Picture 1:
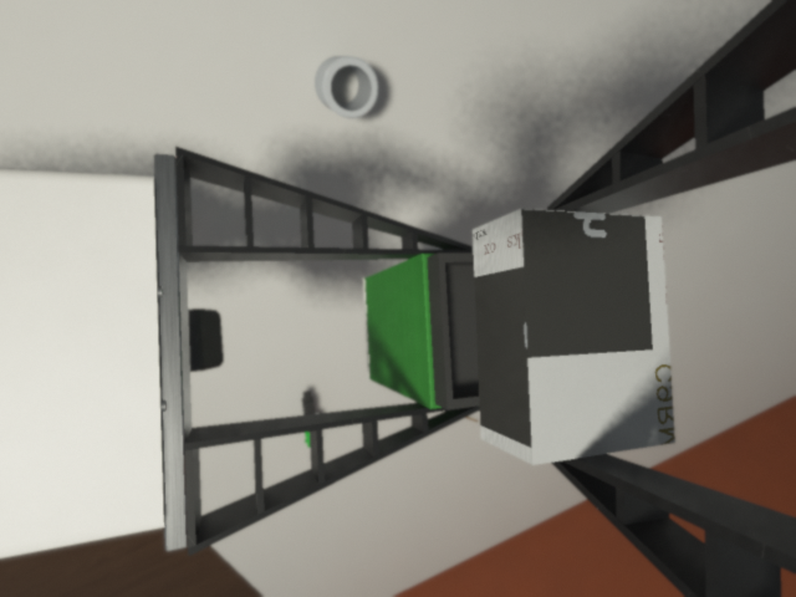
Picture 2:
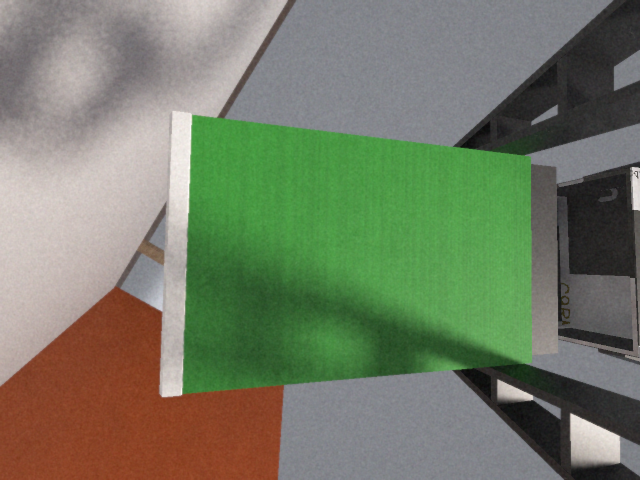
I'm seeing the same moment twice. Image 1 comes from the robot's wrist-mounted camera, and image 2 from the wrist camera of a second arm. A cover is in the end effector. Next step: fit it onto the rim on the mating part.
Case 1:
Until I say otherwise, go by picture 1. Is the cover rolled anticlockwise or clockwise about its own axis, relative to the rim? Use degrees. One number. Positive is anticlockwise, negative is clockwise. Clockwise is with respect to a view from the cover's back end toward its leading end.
-1
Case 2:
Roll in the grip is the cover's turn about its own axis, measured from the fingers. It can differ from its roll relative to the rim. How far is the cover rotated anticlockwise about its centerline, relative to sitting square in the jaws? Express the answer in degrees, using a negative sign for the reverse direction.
3
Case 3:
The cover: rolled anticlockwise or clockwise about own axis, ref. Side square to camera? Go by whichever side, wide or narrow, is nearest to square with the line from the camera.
Anticlockwise
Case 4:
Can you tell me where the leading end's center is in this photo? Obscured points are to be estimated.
[540, 330]
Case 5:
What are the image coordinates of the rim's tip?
[491, 327]
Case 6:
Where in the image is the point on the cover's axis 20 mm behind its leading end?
[588, 331]
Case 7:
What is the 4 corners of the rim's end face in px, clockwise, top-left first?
[438, 253], [532, 252], [541, 397], [447, 409]
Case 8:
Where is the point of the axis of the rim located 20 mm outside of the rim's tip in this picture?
[523, 327]
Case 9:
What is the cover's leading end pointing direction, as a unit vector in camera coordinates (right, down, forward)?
[-0.31, 0.06, 0.95]
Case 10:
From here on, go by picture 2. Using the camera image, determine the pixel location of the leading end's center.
[568, 260]
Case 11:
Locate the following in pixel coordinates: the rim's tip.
[505, 257]
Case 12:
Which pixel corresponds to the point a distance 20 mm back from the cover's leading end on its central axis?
[607, 261]
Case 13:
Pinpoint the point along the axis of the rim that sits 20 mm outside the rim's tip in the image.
[550, 258]
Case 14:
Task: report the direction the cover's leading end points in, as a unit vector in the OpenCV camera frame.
[-0.96, -0.03, -0.29]
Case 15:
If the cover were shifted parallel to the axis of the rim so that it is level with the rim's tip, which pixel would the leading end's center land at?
[505, 259]
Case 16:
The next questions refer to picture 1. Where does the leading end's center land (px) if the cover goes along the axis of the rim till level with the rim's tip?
[491, 329]
